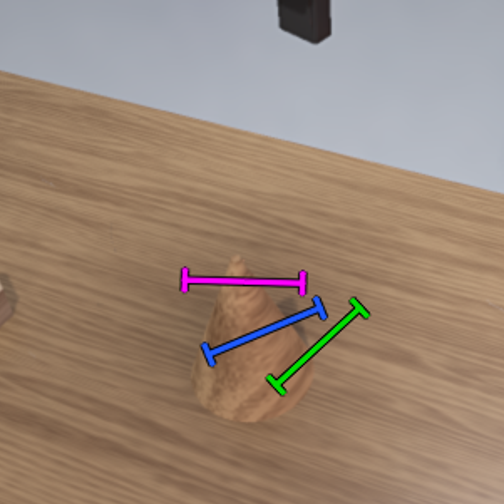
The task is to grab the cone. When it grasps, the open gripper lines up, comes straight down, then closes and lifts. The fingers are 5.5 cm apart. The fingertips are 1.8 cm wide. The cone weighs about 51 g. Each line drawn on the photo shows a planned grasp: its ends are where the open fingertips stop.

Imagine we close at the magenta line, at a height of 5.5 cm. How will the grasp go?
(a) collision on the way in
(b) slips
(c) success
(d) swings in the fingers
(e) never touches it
c
